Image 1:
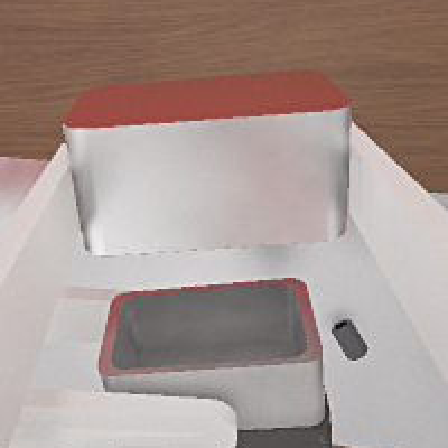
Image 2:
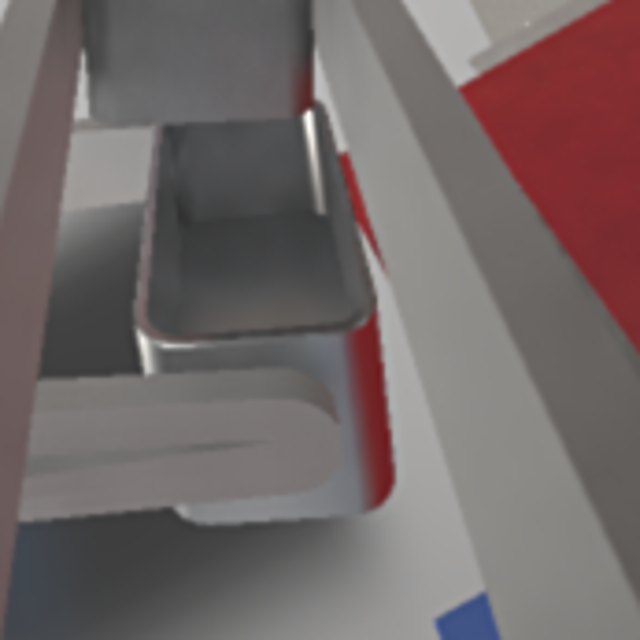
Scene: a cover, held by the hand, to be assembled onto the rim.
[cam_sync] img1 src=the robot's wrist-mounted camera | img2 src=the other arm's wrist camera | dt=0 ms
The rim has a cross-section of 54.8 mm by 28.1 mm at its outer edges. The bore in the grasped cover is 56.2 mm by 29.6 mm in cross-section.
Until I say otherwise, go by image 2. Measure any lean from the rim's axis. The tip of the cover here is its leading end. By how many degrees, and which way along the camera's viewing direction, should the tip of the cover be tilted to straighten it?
4.2° away from the camera
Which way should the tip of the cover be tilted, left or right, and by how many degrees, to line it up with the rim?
Right, 5.4 degrees
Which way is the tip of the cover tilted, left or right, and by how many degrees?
Left, 5.4 degrees
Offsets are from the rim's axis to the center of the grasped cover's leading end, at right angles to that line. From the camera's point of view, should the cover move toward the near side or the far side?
Toward the near side.
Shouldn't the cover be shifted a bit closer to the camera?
Yes
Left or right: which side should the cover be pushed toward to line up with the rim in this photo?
left
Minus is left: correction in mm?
-6.7 mm
